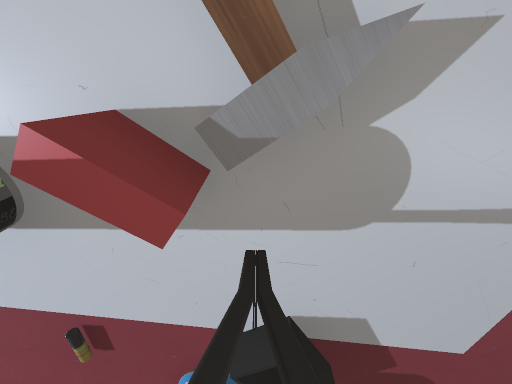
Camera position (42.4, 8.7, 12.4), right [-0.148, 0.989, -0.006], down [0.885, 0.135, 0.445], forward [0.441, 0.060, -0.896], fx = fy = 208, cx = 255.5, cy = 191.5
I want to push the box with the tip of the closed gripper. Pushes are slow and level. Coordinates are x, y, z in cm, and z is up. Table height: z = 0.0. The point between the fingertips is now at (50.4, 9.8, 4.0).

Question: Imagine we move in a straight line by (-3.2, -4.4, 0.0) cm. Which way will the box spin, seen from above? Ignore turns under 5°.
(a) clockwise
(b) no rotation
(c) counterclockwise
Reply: c

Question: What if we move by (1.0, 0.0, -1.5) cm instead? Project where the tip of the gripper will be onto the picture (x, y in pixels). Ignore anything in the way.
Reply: (253, 251)

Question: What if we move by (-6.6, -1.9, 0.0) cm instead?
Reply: (231, 125)
